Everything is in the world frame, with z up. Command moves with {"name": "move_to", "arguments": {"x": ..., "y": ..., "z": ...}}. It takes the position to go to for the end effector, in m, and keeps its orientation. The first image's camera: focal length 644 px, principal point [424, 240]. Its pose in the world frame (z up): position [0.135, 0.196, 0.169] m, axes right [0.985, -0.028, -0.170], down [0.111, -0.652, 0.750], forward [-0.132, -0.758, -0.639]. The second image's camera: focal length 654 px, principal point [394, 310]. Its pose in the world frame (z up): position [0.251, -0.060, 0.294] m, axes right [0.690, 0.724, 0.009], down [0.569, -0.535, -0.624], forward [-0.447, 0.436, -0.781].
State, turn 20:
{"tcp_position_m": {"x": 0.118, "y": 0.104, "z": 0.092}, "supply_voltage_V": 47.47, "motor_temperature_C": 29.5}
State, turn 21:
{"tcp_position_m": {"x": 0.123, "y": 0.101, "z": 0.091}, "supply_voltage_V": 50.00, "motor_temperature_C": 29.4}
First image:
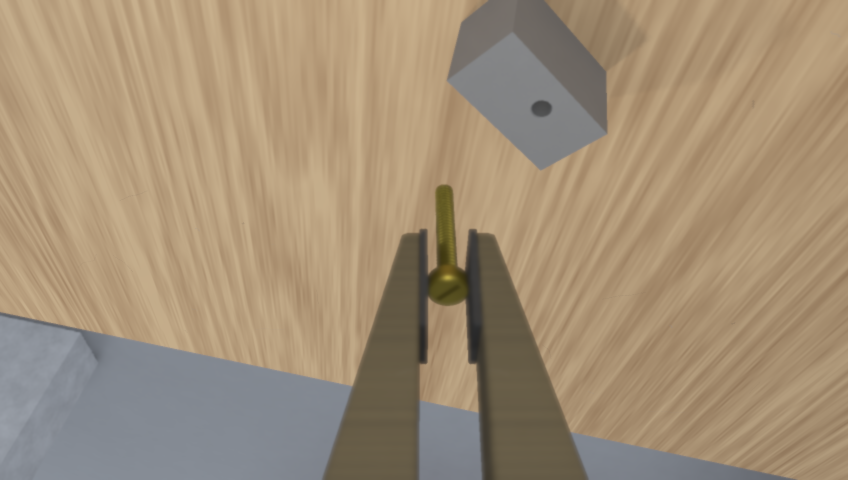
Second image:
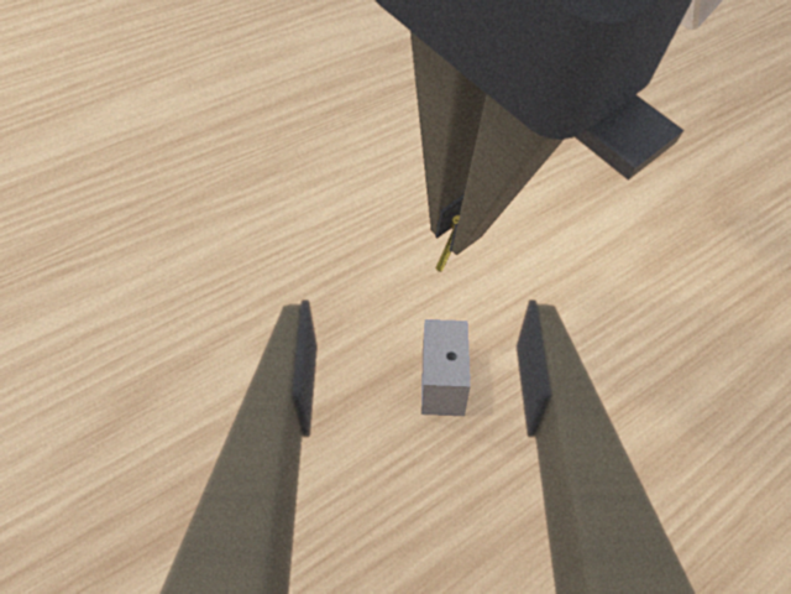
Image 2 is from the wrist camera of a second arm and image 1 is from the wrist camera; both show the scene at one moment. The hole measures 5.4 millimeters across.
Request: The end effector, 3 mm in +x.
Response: {"name": "move_to", "arguments": {"x": 0.126, "y": 0.101, "z": 0.091}}

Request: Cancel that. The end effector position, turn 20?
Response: {"x": 0.118, "y": 0.104, "z": 0.092}

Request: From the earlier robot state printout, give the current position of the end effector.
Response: {"x": 0.123, "y": 0.101, "z": 0.091}
